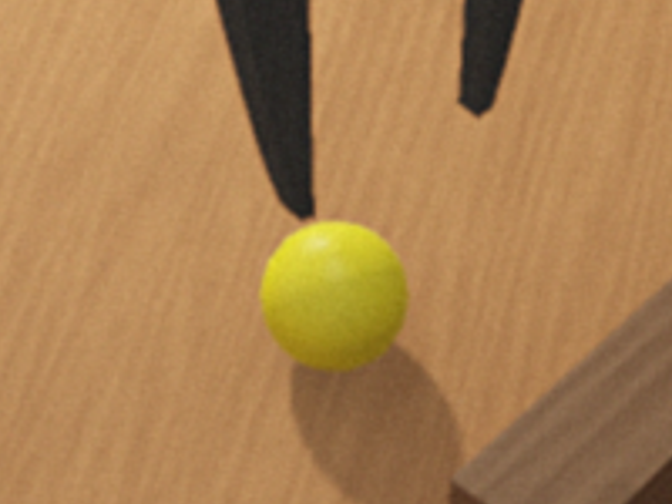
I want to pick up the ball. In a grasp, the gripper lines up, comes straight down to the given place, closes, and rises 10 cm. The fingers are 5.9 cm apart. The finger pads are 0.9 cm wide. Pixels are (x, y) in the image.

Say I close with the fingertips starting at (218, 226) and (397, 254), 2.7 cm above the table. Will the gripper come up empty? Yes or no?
Yes
